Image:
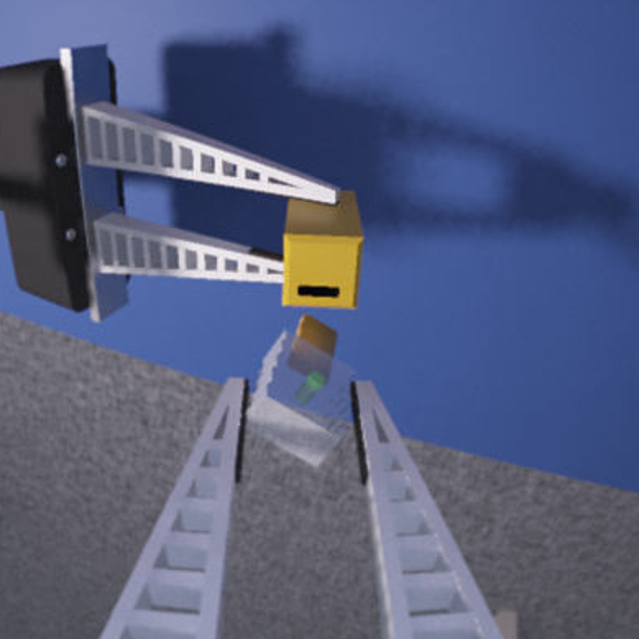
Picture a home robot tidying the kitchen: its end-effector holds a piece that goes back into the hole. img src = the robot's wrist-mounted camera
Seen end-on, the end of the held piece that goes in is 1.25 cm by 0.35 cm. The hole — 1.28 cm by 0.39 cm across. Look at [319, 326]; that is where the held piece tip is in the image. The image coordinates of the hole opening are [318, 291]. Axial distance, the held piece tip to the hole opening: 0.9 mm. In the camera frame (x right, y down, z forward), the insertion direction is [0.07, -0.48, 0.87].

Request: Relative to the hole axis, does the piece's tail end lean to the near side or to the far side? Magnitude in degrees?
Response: 0°
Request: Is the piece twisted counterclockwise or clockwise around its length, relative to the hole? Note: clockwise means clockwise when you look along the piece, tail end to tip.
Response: clockwise
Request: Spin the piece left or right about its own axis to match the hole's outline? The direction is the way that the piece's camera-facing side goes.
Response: left
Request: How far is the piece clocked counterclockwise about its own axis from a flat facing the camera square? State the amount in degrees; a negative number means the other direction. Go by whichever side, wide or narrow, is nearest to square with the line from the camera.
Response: -20
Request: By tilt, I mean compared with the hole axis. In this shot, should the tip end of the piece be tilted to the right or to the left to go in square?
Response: It should be tilted to the left.
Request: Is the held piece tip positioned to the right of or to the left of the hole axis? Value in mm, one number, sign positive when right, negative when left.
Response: 0.2
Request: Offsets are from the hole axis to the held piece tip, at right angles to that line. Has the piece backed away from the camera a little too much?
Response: Yes
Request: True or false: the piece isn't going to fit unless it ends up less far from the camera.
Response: True
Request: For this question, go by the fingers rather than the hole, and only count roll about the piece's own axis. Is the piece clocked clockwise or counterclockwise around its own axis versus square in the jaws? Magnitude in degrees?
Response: 29° clockwise
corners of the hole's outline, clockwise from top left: [297, 284], [340, 286], [339, 298], [297, 296]
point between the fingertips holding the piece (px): [299, 385]
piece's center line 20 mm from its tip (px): [310, 362]
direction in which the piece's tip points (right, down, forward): [0.20, -0.47, 0.86]
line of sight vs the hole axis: 28°
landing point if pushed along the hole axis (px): [319, 324]
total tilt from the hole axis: 7°
